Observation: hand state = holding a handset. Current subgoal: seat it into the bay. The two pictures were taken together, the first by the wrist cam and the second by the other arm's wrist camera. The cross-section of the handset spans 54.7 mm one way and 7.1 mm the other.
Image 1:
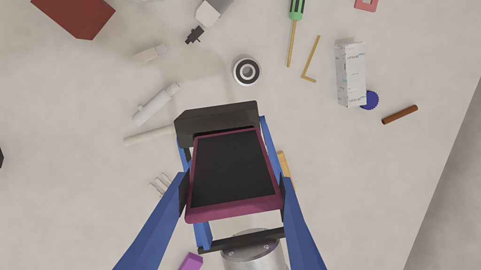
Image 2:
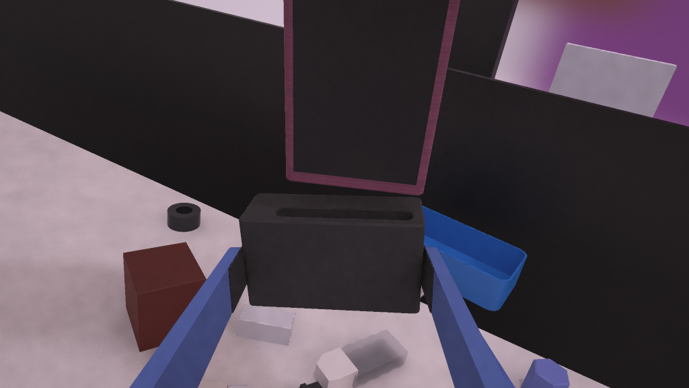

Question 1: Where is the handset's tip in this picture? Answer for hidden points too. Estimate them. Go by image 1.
[227, 135]
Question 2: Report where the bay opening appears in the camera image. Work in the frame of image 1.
[223, 133]
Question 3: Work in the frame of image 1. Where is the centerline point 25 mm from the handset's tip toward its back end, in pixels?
[228, 149]
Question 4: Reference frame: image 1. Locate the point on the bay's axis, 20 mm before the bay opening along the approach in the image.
[221, 140]
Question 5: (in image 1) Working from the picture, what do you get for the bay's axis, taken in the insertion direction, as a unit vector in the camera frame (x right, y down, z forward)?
[0.02, -0.27, 0.96]
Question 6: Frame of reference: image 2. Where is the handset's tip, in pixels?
[354, 184]
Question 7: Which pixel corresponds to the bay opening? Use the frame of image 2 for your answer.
[343, 213]
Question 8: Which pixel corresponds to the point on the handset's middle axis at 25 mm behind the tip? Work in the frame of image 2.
[359, 126]
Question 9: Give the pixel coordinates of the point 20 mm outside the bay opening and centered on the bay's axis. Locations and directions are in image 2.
[342, 167]
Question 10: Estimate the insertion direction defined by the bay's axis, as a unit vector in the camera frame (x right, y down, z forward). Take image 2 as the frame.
[0.01, 0.92, 0.40]
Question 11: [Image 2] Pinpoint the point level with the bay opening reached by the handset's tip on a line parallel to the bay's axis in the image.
[354, 211]
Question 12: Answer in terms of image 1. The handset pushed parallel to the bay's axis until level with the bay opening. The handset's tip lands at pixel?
[228, 131]
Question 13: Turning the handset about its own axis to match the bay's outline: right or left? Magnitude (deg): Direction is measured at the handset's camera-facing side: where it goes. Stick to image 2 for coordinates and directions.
right, 1°
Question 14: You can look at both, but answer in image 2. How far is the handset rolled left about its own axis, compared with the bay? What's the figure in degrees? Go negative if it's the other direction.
1
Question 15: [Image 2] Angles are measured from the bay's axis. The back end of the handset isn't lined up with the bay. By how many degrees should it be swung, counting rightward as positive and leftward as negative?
-4°
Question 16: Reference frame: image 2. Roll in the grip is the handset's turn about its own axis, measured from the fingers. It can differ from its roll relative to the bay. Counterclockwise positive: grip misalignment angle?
+9°
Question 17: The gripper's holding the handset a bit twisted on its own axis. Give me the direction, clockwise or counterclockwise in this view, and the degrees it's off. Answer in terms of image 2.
Counterclockwise, 9°
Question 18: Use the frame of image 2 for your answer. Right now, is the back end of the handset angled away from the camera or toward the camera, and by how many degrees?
Toward the camera, 10 degrees
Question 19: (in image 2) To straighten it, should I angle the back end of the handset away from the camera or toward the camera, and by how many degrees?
Away from the camera, 10 degrees
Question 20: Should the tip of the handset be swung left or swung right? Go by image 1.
It should be swung right.
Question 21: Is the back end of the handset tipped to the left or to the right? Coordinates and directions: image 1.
right
